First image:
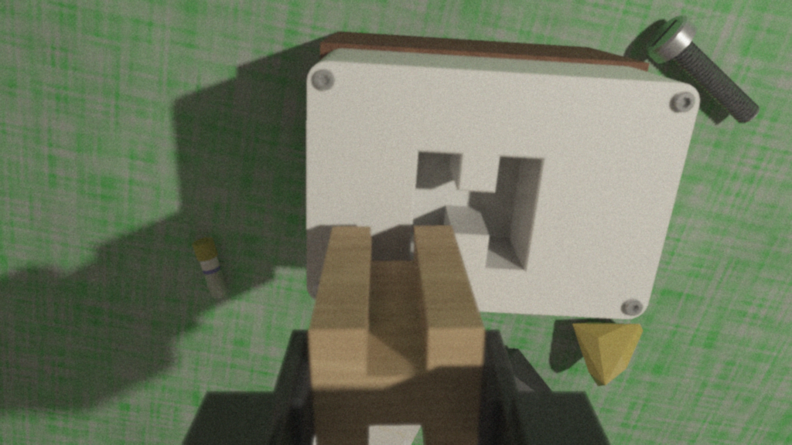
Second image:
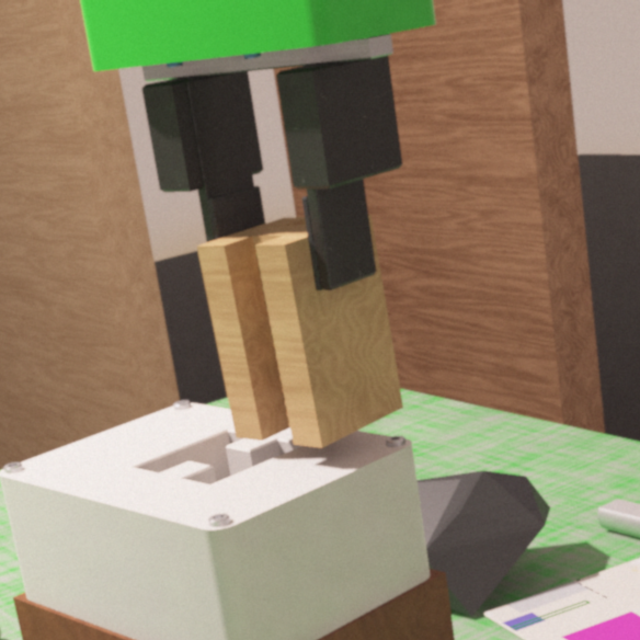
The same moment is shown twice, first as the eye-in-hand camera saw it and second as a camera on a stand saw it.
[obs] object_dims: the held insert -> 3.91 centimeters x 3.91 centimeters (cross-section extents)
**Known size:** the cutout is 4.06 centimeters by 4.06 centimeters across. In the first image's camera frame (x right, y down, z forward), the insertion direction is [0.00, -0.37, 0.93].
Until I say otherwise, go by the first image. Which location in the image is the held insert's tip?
x=392, y=279
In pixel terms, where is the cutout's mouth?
x=473, y=213
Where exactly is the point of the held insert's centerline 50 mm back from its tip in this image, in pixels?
x=395, y=366
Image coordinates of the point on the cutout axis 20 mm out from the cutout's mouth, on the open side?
x=481, y=237
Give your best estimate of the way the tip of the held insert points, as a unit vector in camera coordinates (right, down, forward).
[-0.02, -0.35, 0.94]
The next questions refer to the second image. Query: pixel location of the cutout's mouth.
x=219, y=455
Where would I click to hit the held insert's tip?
x=319, y=422
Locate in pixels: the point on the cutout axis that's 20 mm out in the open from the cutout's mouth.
x=209, y=397
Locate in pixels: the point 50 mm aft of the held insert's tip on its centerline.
x=291, y=273
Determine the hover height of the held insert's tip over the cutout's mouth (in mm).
7.1 mm
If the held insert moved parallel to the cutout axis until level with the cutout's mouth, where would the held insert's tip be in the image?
x=322, y=443
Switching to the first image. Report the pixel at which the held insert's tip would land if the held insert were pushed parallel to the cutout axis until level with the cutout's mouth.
x=392, y=270
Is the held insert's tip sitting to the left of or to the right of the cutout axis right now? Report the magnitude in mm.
left, 30.3 mm
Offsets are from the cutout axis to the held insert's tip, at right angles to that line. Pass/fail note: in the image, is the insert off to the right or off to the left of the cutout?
Off to the left
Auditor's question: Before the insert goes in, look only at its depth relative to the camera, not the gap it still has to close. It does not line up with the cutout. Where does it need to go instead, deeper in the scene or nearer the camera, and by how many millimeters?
Nearer the camera, 16.7 mm
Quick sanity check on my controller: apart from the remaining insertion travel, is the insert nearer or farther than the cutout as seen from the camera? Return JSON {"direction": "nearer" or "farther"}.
{"direction": "farther"}
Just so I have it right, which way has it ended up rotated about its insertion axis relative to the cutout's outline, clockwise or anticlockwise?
Anticlockwise
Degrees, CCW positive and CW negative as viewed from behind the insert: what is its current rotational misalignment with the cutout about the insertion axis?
3°
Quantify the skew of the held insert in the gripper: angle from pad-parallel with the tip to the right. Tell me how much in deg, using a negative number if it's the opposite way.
-1
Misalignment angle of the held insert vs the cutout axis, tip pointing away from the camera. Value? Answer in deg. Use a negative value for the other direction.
1
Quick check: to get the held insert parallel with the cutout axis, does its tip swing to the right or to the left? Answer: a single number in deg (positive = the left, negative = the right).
-1
